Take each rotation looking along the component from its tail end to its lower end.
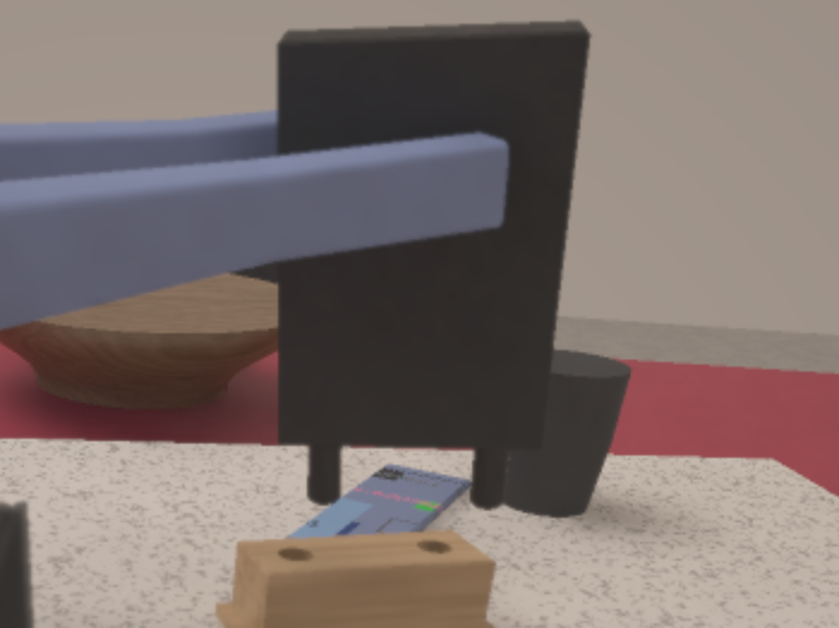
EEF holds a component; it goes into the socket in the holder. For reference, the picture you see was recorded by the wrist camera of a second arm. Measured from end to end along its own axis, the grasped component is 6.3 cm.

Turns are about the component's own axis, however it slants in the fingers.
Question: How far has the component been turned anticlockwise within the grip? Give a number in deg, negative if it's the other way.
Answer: -26
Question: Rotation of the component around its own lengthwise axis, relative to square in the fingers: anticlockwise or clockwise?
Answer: clockwise
